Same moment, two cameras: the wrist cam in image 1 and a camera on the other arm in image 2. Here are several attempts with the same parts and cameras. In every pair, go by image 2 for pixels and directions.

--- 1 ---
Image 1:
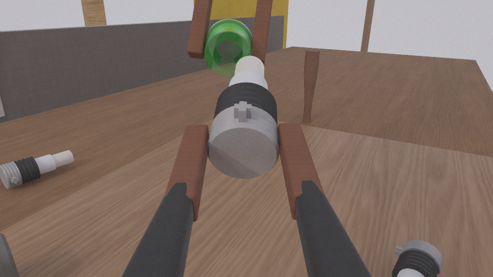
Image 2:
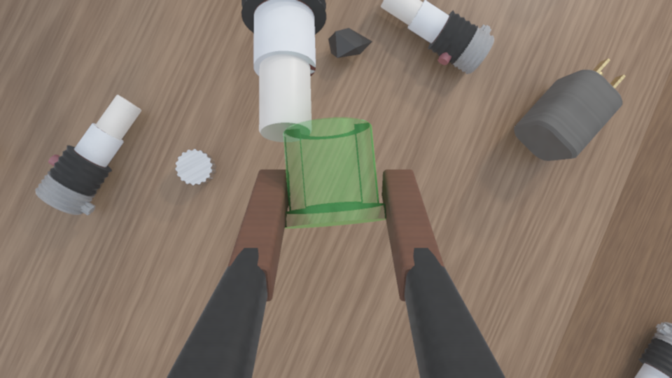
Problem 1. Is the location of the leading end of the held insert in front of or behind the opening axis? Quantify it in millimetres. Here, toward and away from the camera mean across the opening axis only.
Behind, 5.5 mm
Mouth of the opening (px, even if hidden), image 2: [327, 129]

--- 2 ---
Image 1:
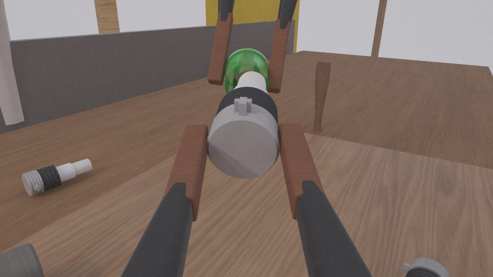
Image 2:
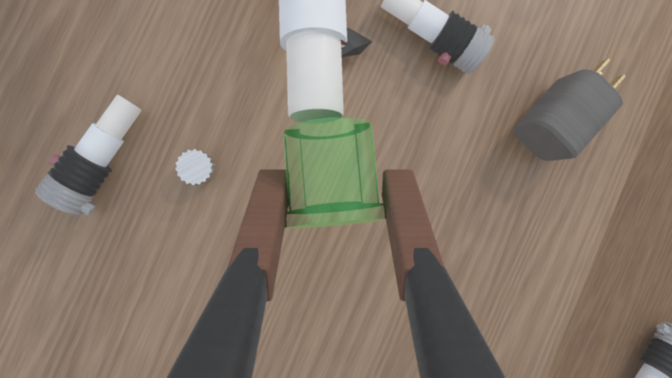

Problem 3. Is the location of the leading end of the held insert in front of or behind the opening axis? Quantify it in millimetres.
In front, 1.8 mm
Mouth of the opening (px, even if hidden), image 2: [327, 129]

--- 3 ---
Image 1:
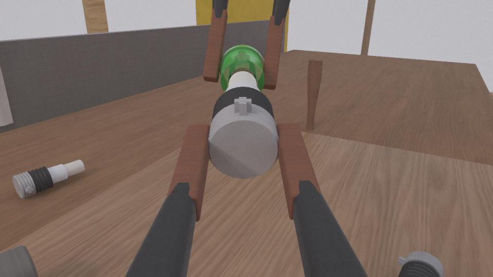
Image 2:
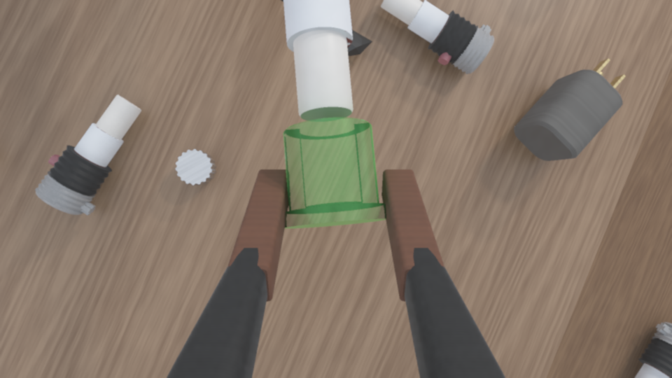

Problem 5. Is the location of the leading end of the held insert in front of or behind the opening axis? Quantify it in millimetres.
0.0 mm
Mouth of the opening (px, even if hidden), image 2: [327, 129]

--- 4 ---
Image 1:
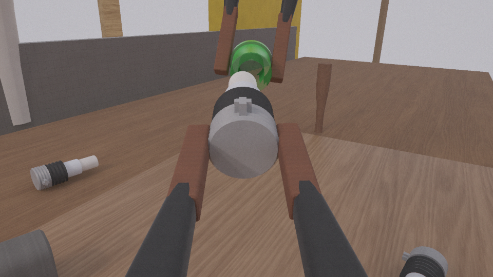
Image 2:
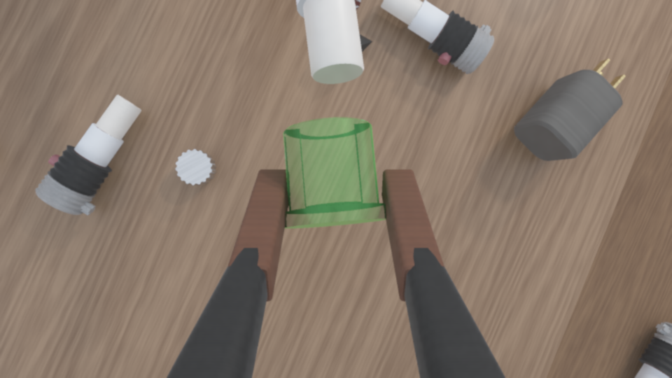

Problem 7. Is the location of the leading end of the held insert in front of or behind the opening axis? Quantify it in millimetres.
Behind, 1.5 mm
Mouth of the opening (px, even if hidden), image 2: [327, 129]
